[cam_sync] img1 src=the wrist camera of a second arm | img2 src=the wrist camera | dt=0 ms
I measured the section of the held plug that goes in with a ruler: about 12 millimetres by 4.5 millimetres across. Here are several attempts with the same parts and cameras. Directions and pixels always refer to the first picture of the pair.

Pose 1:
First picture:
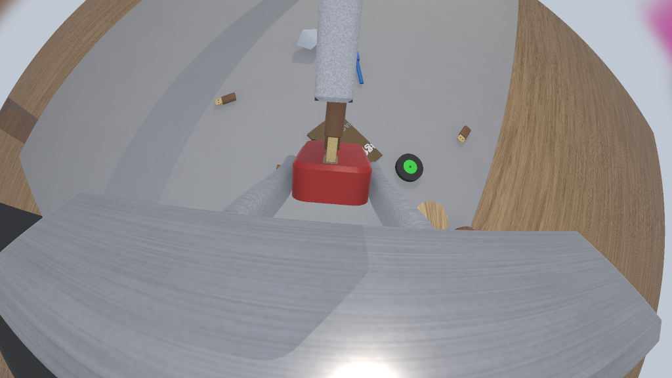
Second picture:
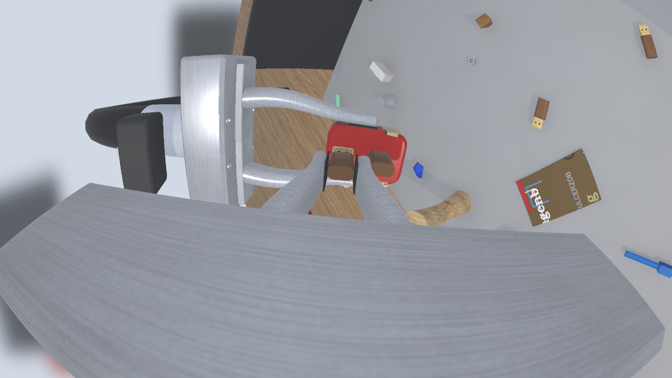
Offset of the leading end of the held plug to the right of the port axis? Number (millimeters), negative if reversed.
0

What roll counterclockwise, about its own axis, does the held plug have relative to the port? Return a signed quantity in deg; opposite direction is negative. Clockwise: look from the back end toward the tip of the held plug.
+1.6

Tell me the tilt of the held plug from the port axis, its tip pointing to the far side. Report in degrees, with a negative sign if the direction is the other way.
+0.1

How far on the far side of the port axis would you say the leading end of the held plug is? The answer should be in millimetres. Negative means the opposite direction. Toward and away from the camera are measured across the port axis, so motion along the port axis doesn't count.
0

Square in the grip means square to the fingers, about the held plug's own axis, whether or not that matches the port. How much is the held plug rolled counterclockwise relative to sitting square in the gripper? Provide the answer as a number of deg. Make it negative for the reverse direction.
0.0

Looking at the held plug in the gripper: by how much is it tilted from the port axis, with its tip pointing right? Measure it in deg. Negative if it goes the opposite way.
-1.3

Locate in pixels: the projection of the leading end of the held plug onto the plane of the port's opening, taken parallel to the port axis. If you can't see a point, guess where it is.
(330, 159)

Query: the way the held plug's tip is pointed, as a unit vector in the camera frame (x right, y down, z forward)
[-0.10, 0.92, 0.38]

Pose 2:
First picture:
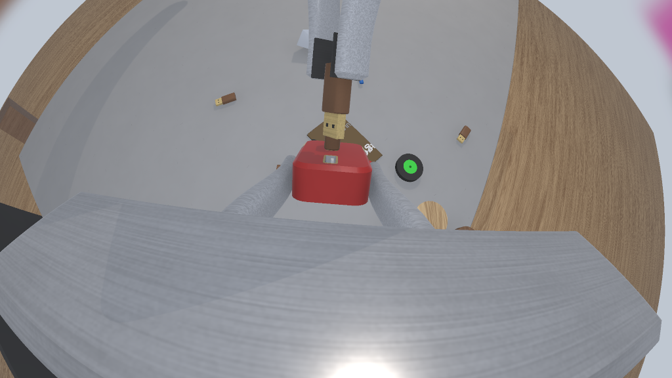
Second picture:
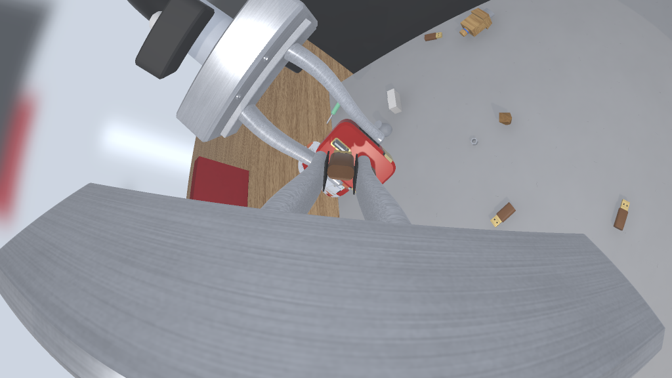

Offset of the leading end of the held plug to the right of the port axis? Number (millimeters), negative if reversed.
0

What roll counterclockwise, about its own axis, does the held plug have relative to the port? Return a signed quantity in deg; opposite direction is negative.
+35.8

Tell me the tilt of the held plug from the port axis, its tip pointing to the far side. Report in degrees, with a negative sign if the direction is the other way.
-2.0

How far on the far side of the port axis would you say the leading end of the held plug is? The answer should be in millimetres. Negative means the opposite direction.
+3

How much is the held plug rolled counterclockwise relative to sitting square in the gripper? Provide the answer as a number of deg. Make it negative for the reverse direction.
0.0

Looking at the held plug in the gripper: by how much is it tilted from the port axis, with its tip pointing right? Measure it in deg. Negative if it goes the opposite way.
0.0

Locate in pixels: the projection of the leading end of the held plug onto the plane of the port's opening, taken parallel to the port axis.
(331, 157)

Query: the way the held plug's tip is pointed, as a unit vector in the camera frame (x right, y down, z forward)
[-0.08, 0.93, 0.35]

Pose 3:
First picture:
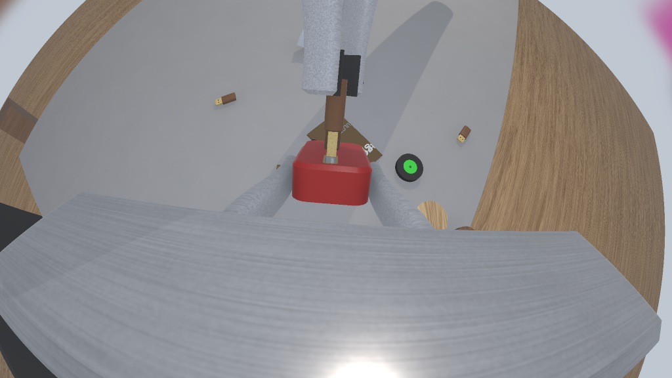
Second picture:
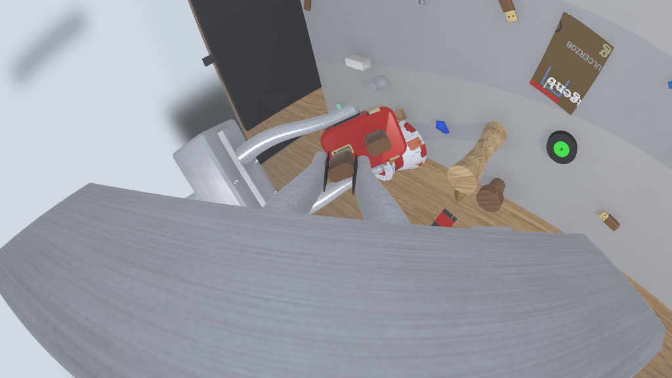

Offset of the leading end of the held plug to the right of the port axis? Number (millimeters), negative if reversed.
0

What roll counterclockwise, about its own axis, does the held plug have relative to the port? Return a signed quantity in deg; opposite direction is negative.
0.0

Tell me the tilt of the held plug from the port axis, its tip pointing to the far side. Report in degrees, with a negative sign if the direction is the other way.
+0.3

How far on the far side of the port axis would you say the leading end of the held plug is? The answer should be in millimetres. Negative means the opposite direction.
0

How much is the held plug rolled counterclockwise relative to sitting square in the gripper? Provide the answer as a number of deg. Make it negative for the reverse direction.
+31.0

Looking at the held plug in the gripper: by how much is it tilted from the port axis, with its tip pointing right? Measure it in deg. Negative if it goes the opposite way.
0.0

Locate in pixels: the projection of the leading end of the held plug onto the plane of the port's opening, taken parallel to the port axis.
(331, 159)

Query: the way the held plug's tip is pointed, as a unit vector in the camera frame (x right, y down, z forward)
[-0.08, 0.92, 0.38]

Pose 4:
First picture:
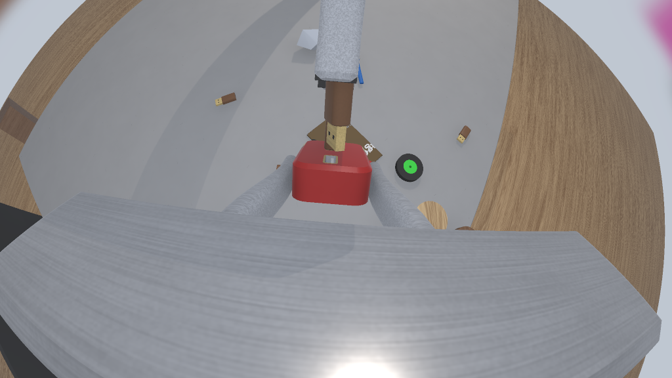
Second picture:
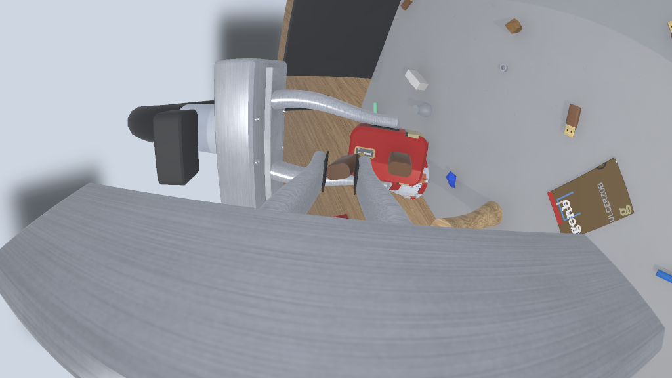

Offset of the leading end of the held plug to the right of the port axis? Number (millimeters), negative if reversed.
+2

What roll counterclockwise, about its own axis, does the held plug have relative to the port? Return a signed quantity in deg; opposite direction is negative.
+23.1

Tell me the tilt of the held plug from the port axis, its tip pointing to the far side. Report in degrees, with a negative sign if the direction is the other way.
+8.9

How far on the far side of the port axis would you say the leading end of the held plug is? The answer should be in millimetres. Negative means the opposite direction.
-5

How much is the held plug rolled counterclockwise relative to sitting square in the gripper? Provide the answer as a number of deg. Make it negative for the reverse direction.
+22.8

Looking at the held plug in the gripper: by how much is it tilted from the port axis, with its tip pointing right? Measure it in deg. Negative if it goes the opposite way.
+0.9

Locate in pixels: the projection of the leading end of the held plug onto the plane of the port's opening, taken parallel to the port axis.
(333, 162)

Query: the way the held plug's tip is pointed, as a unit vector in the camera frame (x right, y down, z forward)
[-0.06, 0.85, 0.52]

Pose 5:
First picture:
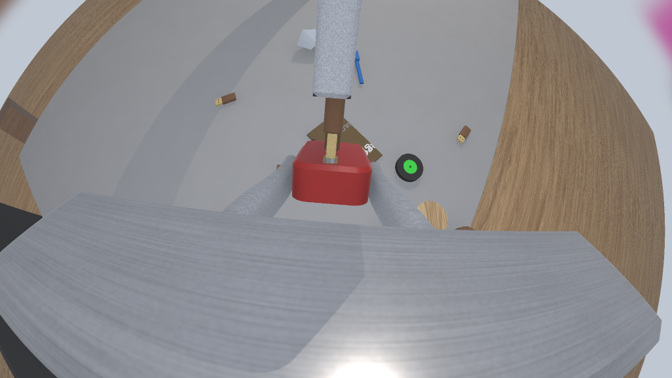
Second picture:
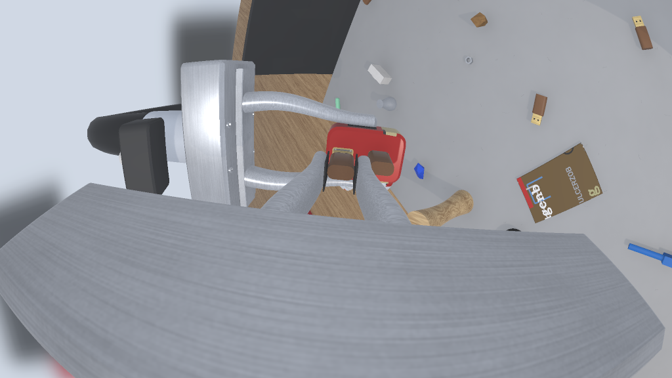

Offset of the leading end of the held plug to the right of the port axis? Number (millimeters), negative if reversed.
0

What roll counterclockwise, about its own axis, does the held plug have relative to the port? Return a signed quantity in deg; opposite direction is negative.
0.0

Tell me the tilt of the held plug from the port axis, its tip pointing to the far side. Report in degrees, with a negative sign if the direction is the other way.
0.0

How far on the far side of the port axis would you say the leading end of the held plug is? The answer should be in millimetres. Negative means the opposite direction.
0

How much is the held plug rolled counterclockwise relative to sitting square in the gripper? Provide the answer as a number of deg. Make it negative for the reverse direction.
0.0

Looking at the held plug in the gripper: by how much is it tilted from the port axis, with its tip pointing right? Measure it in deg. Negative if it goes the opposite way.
0.0

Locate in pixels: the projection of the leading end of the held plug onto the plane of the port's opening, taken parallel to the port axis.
(330, 159)

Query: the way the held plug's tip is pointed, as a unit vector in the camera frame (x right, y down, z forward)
[-0.08, 0.92, 0.38]

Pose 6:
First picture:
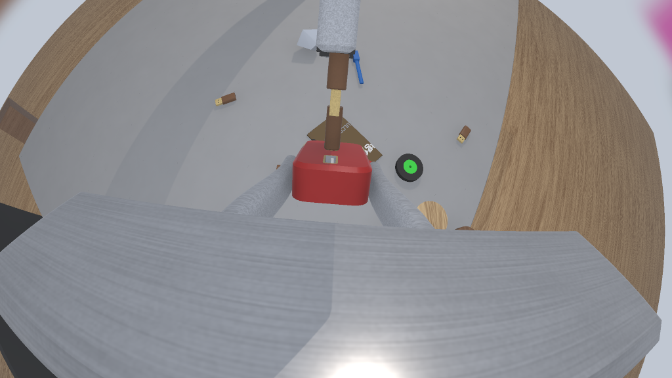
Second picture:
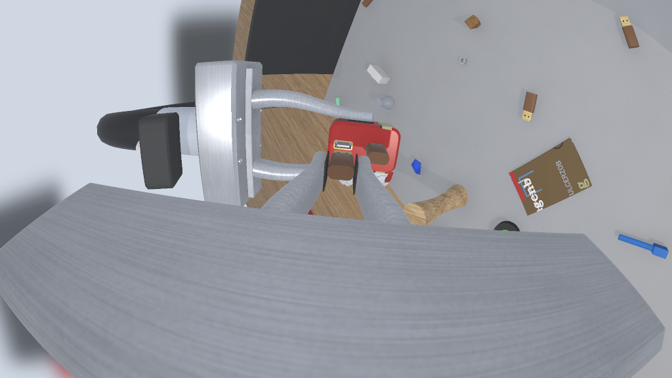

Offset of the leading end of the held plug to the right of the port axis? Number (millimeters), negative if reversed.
0

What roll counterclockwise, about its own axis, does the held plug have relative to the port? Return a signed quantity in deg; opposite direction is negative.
0.0

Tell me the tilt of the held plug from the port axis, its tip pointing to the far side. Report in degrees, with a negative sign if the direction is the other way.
0.0

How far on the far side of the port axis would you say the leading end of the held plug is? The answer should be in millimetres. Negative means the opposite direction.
0

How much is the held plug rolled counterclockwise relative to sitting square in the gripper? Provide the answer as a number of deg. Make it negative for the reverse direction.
0.0

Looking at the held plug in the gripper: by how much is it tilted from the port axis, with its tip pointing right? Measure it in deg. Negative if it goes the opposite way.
-0.1

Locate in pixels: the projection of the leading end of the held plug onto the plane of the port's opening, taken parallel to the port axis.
(330, 159)

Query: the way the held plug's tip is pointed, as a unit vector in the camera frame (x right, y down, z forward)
[-0.08, 0.92, 0.38]
